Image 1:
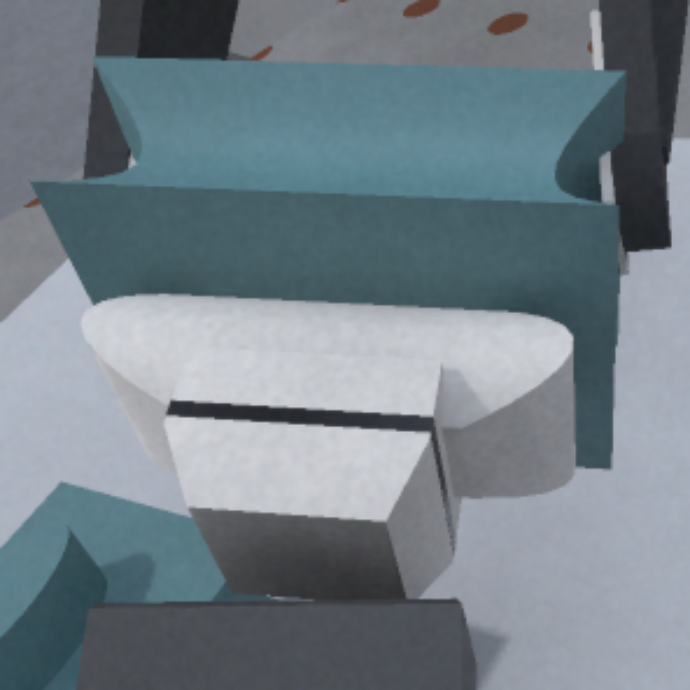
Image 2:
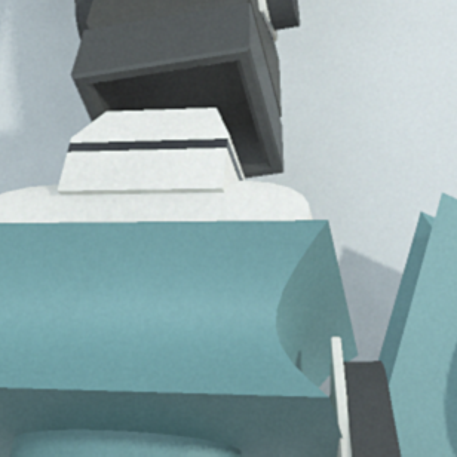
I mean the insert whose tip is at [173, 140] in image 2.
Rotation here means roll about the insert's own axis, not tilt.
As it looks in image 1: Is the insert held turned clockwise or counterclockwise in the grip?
Clockwise
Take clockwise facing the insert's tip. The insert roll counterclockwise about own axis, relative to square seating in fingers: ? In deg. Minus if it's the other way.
-7
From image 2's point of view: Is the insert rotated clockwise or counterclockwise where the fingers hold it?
Counterclockwise
